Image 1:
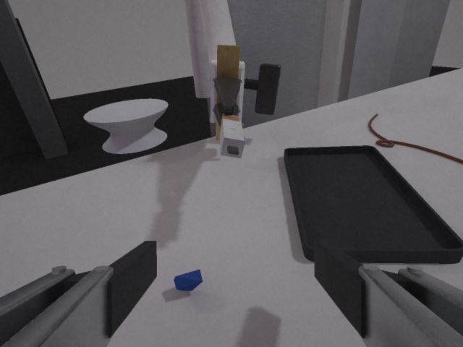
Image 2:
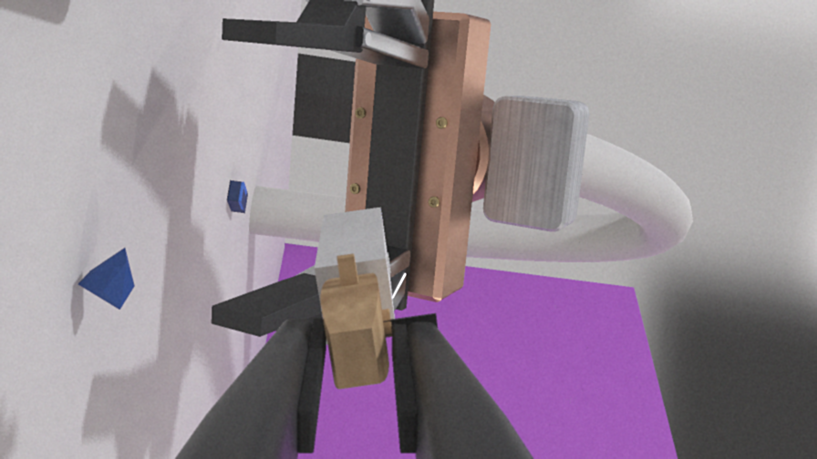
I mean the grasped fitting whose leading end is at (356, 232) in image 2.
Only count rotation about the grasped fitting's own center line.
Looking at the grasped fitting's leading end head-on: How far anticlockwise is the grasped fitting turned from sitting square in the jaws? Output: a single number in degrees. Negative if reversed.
-9
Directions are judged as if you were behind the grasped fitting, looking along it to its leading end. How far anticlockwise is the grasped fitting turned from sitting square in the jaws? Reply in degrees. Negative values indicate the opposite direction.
9
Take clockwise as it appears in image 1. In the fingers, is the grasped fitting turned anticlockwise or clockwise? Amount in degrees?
Clockwise, 9°
